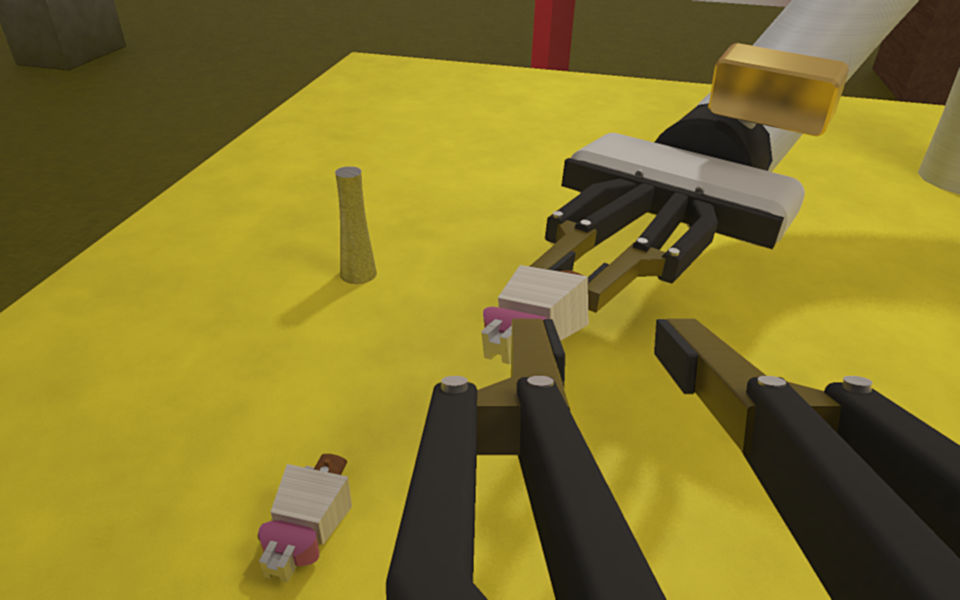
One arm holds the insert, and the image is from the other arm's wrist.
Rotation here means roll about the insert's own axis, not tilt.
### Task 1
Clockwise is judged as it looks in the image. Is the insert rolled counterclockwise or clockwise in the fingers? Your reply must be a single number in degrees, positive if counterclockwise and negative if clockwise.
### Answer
+10

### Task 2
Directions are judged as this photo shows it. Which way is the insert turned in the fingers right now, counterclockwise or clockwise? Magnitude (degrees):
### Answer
counterclockwise, 10°
